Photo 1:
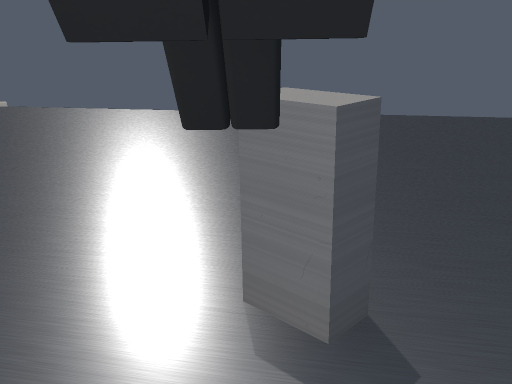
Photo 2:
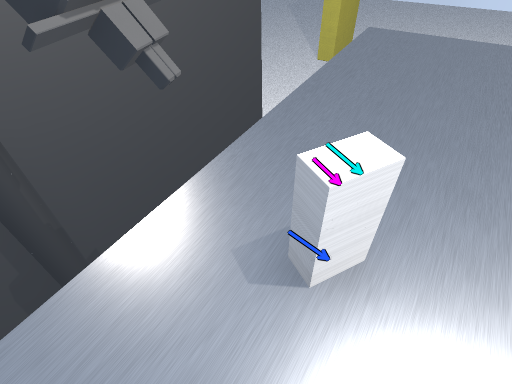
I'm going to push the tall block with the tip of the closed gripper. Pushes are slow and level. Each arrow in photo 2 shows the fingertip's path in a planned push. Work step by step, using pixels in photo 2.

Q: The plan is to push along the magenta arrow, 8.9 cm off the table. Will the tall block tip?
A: Center of mass: (336, 216)
Path: (314, 159) to (339, 183)
The push is 8.9 cm up, and the edge of the base is 1.8 cm past the center of mass.
Tipping takes table friction over about 0.2, and most tables have more.
Answer: Yes.
